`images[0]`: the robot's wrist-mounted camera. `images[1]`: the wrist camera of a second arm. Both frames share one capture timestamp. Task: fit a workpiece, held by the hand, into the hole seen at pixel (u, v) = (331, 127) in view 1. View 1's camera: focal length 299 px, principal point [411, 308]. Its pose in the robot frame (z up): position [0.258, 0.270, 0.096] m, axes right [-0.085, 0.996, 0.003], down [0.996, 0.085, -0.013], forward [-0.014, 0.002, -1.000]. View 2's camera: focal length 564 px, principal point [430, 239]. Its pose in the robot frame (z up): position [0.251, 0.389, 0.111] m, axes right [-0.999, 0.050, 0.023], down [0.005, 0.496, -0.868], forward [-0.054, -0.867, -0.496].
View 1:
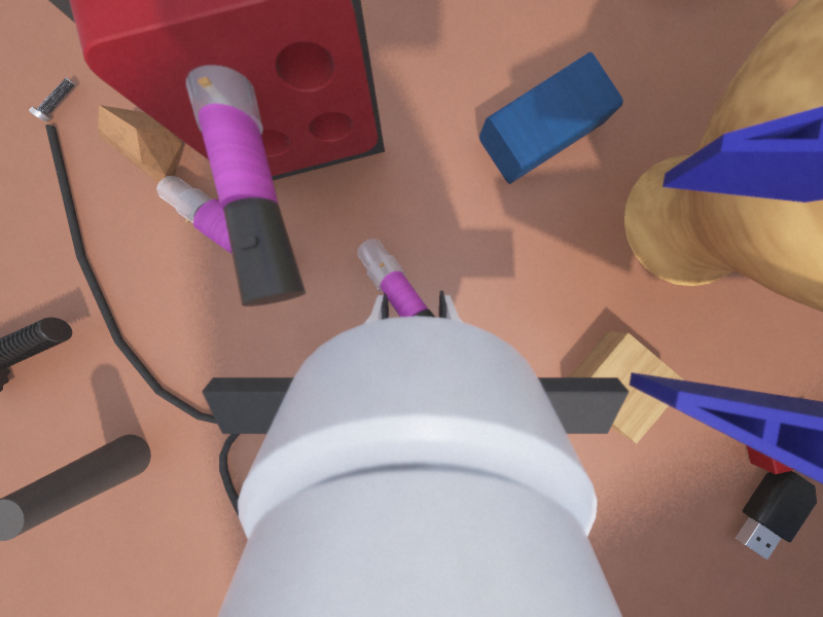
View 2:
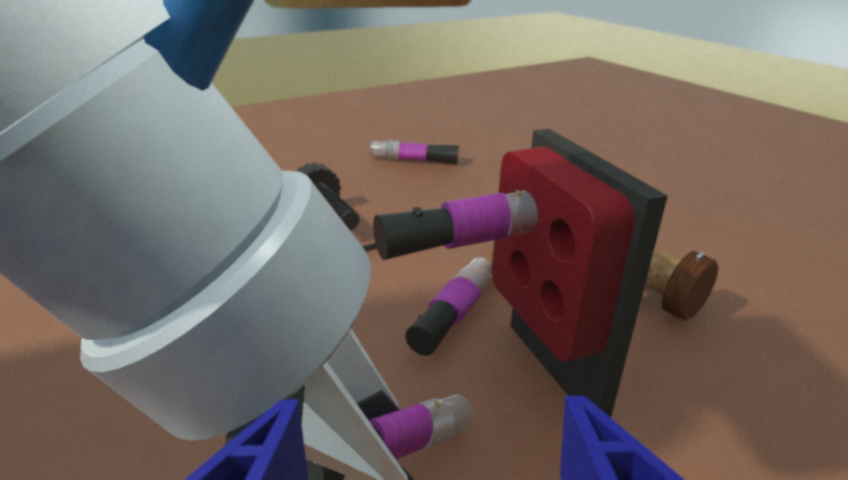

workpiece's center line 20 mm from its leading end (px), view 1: [391, 280]
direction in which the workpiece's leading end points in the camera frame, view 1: [-0.54, -0.77, 0.34]
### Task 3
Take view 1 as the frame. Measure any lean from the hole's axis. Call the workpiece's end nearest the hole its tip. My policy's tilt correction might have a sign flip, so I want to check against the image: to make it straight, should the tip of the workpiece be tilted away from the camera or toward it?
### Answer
The tip should be tilted toward the camera.
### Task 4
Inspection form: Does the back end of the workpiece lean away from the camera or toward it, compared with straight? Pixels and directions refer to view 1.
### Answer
The back end leans 22° toward the camera.
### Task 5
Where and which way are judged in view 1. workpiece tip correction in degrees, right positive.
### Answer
17
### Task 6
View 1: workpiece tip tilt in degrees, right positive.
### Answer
-17
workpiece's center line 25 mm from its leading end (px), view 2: [410, 430]
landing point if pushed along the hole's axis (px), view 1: [351, 184]
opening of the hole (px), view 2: [551, 300]
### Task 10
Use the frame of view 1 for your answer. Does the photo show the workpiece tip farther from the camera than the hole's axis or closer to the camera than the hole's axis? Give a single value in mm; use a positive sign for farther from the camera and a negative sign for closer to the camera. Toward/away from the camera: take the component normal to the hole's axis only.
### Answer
41.2
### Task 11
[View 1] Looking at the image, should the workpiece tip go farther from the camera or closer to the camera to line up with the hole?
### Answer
closer
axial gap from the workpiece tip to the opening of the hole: 30.0 mm
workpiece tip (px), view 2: [461, 411]
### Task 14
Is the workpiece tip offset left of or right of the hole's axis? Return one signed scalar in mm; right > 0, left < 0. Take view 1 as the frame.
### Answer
2.1
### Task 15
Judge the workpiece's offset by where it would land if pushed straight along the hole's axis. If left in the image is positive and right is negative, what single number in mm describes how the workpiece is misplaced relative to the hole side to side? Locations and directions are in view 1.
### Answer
-2.1 mm
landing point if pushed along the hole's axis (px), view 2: [534, 389]
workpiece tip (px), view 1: [368, 247]
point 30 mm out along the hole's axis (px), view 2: [469, 320]
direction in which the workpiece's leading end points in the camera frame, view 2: [0.69, -0.02, 0.73]
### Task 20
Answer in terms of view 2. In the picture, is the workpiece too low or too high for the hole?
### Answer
It's too low in the picture.
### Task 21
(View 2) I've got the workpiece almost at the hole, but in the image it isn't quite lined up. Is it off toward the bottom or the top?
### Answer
bottom
